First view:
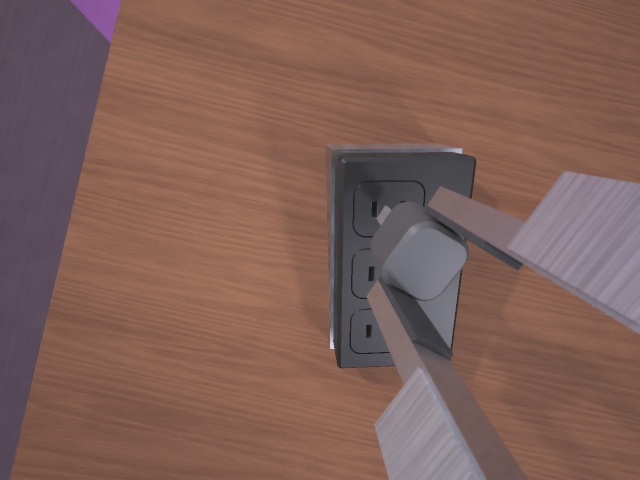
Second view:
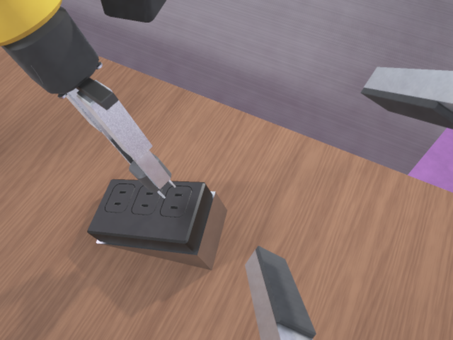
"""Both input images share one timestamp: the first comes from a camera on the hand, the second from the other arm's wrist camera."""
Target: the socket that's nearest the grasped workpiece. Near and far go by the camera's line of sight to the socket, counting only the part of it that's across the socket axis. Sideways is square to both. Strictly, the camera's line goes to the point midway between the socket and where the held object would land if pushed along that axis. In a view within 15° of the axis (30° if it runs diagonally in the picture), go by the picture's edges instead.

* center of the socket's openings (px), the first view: [388, 209]
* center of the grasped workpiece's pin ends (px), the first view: [395, 219]
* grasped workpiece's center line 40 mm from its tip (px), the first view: [426, 264]
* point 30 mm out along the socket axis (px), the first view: [408, 229]
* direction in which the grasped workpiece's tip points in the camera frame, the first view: [-0.05, -0.39, 0.92]
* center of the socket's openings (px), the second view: [176, 200]
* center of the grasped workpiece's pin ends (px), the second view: [168, 191]
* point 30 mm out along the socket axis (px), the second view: [160, 182]
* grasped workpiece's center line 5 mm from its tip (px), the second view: [165, 188]
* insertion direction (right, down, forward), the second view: [0.31, 0.56, 0.77]
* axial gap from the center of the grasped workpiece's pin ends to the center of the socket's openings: 15 mm
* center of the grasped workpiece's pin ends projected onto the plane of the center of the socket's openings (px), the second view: [175, 199]
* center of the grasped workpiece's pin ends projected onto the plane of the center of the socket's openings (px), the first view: [386, 210]

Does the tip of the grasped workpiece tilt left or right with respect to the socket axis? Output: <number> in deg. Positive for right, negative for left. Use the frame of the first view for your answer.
1

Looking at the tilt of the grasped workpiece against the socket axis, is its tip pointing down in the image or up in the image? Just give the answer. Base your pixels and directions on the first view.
up

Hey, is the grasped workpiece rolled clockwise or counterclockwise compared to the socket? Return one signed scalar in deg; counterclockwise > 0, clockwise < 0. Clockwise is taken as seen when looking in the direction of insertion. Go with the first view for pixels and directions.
-31

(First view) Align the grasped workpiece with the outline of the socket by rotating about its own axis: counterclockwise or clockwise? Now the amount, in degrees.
counterclockwise, 31 deg
